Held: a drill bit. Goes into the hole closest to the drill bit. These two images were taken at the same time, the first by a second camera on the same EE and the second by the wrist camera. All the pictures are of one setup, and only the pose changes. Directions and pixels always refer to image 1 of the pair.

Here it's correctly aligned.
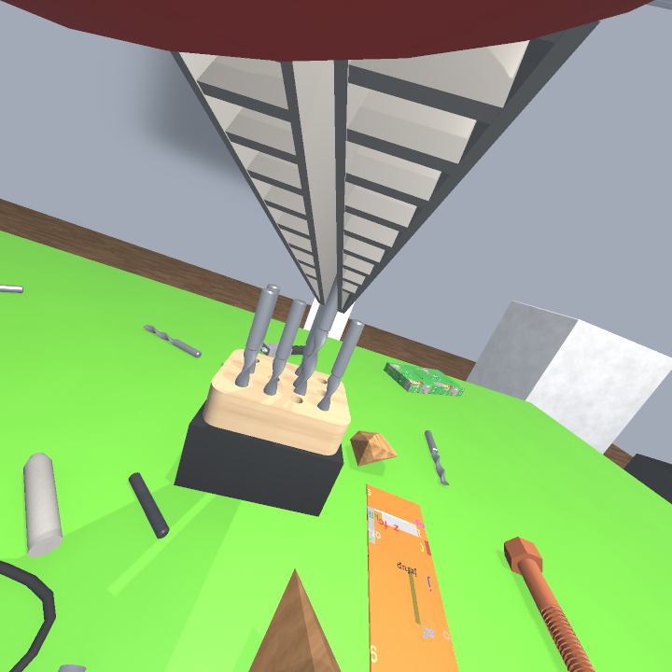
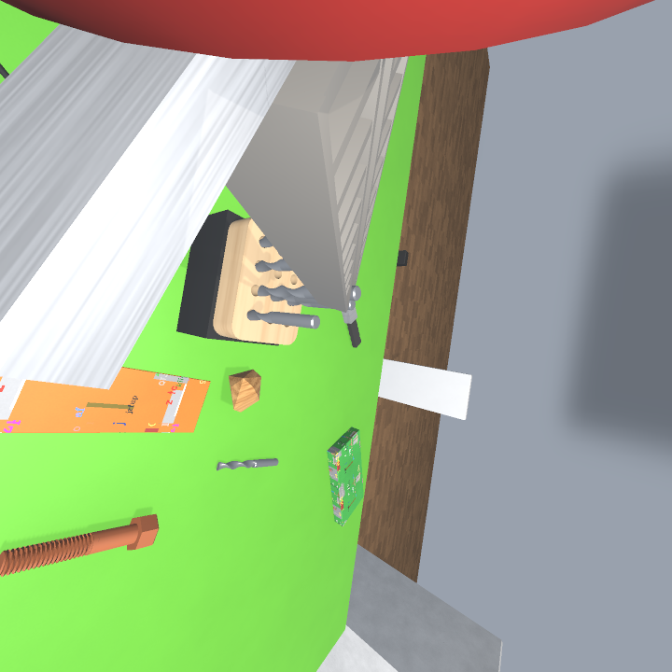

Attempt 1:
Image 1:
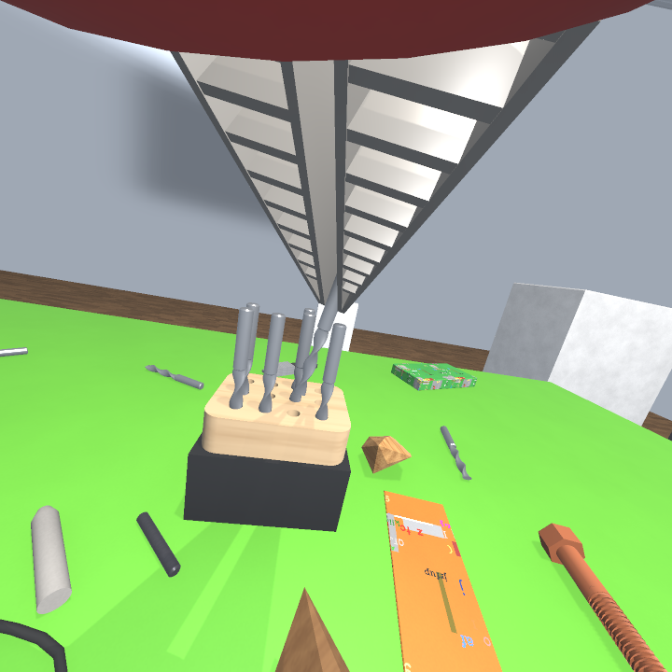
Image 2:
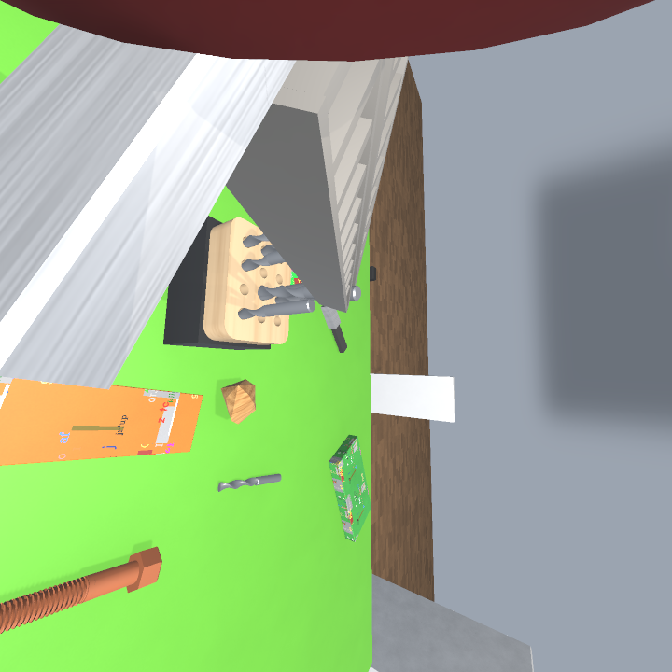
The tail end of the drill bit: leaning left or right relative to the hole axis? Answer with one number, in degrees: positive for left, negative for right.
-9
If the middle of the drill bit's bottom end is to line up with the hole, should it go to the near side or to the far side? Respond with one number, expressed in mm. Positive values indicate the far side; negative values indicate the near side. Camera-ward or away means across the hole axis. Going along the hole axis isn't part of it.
-3.0
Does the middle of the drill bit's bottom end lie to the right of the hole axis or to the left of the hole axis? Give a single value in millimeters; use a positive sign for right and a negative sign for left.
1.0
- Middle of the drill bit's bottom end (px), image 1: (299, 393)
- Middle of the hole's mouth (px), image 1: (293, 413)
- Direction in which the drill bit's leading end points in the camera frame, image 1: [-0.35, 0.89, 0.28]

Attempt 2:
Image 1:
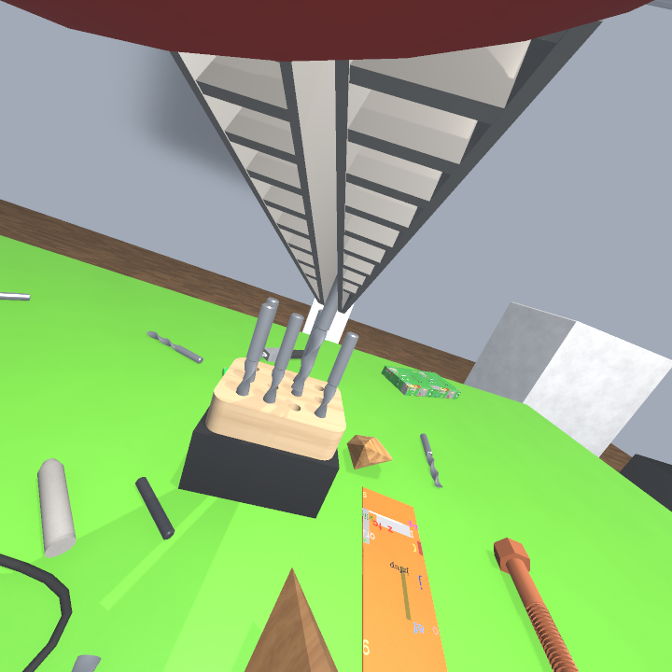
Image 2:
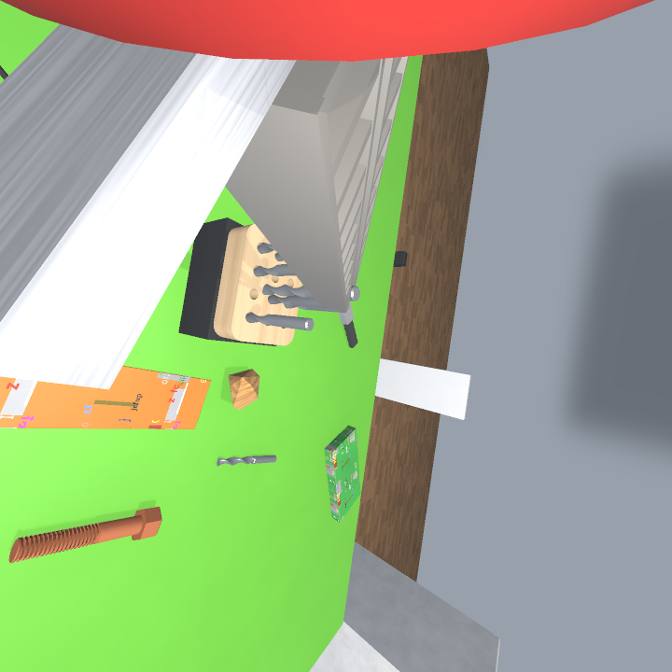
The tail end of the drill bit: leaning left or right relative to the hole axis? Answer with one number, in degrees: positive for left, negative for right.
-2
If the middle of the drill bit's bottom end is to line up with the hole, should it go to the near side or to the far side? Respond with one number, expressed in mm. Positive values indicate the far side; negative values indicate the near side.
2.1
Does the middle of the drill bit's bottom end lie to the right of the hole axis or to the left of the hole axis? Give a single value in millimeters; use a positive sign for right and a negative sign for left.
-2.4
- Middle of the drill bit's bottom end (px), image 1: (296, 389)
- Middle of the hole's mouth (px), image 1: (294, 407)
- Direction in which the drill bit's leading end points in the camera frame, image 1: [-0.38, 0.86, 0.33]
